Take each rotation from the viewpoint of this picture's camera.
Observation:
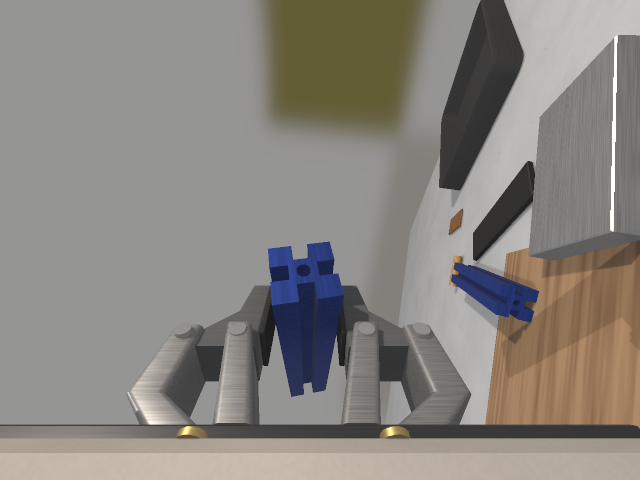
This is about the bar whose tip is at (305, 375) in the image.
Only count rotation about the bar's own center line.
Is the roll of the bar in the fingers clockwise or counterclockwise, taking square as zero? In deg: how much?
10 degrees counterclockwise
